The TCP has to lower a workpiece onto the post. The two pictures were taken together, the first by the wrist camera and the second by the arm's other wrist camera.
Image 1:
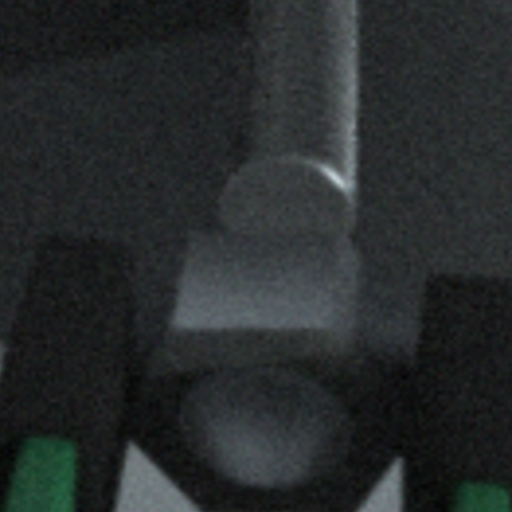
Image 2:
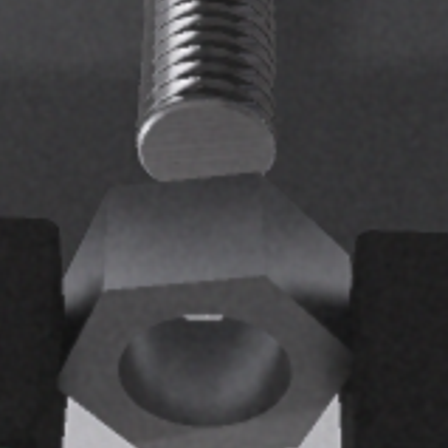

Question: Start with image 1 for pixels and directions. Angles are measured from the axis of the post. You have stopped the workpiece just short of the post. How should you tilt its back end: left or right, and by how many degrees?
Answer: Right, 2°
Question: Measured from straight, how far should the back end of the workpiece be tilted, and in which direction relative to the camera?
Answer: 3°, toward the camera
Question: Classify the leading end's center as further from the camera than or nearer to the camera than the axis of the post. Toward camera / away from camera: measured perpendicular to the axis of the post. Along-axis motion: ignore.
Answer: Further
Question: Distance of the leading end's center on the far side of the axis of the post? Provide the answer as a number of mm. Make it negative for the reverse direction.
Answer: 1
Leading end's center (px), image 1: (277, 324)
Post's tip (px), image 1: (286, 213)
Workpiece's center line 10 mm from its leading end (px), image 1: (265, 425)
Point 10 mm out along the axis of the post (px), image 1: (280, 292)
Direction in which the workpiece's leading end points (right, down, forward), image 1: [0.12, -0.50, 0.86]
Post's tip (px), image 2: (206, 152)
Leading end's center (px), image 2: (203, 265)
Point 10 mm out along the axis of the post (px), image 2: (203, 245)
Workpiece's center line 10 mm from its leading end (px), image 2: (204, 370)
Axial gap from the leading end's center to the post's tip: 13 mm
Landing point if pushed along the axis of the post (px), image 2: (206, 144)
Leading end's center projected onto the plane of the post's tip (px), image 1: (286, 221)
